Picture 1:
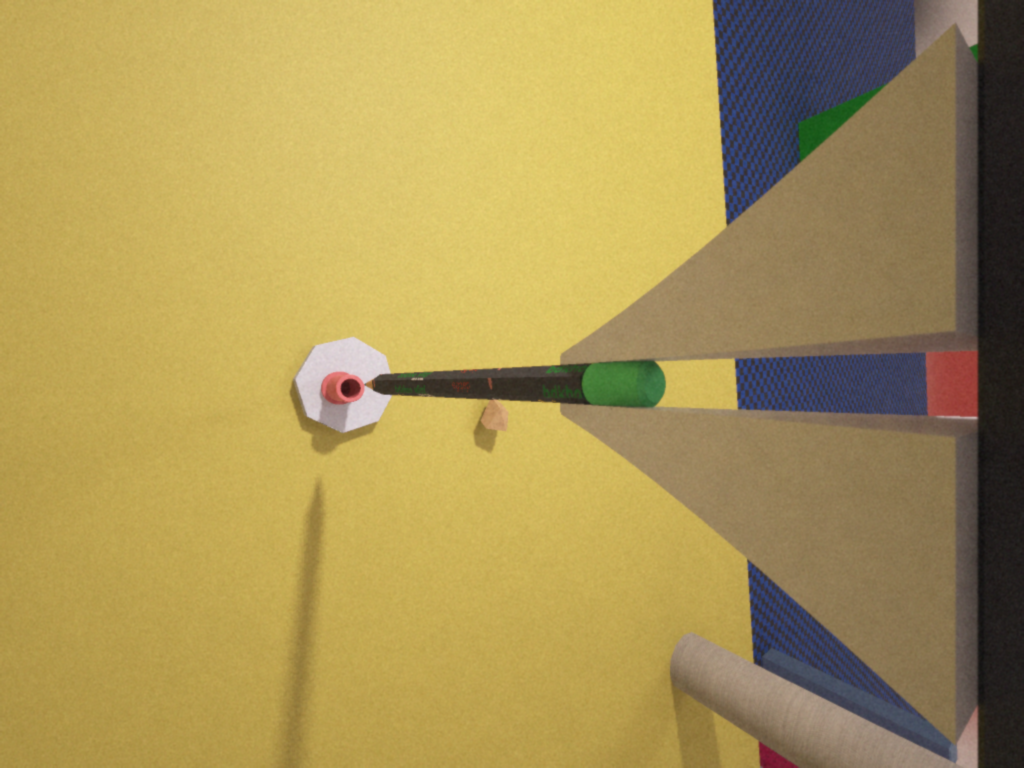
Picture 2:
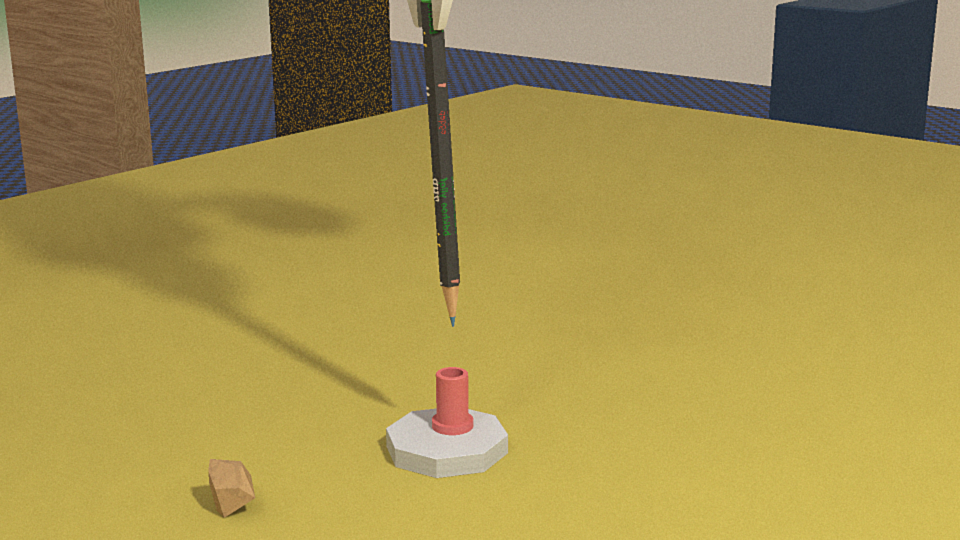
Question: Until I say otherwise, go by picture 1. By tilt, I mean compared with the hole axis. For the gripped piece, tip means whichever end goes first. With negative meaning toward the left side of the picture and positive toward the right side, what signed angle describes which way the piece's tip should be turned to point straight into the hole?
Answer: +3.8°

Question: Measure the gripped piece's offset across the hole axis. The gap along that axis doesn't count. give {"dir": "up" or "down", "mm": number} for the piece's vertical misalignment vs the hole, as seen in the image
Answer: {"dir": "up", "mm": 2}

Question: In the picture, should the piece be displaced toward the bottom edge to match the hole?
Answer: Yes
